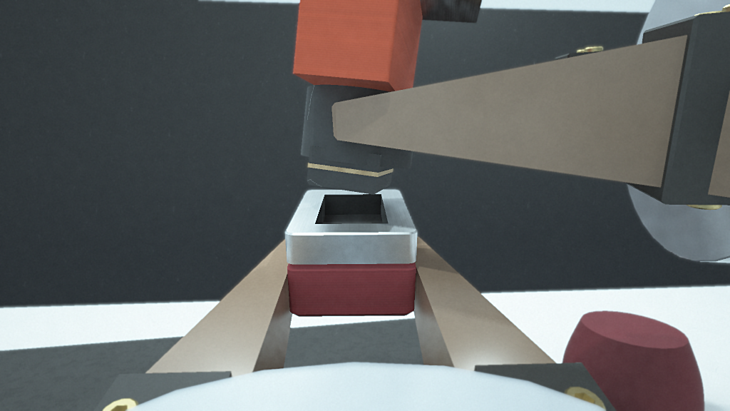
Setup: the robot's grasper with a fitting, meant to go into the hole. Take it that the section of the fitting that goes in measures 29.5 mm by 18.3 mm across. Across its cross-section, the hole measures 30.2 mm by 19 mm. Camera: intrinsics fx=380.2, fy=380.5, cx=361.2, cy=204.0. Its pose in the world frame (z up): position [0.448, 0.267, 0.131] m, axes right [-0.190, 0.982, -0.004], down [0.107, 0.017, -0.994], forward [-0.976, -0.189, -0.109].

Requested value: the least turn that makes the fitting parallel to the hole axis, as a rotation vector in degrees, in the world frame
[6, 8, -1]
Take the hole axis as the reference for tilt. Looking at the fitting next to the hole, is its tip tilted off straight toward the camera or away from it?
Its tip is tilted off toward the camera.
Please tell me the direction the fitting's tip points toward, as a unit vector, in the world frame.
[-0.02, -0.13, -0.99]
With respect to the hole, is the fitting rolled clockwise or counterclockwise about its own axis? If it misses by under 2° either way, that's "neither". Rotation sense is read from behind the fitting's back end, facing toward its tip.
clockwise
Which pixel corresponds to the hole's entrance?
x=352, y=207
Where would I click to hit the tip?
x=353, y=185
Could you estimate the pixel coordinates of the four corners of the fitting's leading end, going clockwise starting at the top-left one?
x=308, y=184, x=337, y=178, x=389, y=185, x=373, y=194
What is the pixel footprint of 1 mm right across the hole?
3.4
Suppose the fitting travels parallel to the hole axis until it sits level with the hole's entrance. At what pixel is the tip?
x=353, y=207
